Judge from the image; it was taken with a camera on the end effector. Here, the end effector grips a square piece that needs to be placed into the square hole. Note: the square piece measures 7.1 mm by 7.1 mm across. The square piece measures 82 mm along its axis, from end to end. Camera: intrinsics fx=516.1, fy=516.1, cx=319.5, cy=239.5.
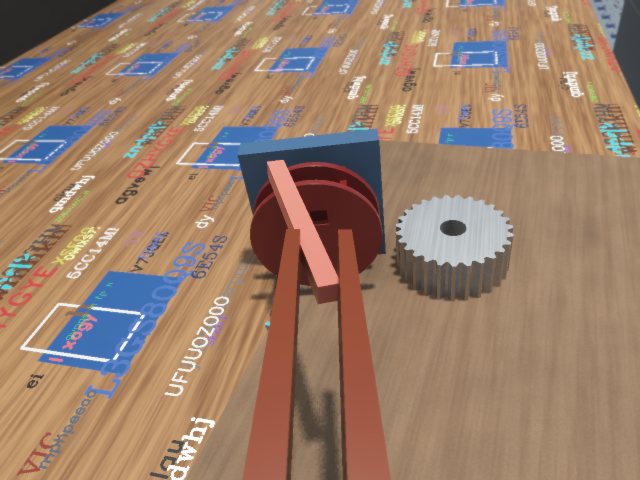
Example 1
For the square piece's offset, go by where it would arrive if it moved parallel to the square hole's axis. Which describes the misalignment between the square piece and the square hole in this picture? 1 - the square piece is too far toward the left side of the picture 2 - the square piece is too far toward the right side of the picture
1
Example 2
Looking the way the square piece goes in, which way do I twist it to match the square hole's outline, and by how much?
Counterclockwise, 8°
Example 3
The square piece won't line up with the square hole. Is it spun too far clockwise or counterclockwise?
It's spun 8° too far clockwise.
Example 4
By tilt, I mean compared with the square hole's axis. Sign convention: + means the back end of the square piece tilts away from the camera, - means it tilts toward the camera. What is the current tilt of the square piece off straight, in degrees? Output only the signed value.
-4
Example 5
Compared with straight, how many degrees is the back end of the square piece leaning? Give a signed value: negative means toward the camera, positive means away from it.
-4°
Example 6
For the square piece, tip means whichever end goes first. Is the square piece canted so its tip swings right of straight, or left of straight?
Left
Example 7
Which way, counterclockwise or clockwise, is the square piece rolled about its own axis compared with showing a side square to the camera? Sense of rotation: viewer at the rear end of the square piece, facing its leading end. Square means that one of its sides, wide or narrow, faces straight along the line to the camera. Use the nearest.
clockwise
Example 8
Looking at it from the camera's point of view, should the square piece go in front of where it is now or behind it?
behind
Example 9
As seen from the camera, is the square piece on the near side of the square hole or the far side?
near
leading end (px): [275, 168]
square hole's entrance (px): [318, 218]
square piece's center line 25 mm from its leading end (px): [288, 198]
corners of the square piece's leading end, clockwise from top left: [266, 161], [283, 159], [284, 174], [267, 176]
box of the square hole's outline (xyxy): [309, 210, 328, 225]
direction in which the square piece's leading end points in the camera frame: [-0.26, -0.57, 0.78]
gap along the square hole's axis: 1.3 mm
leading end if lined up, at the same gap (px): [318, 219]
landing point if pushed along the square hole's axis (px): [275, 166]
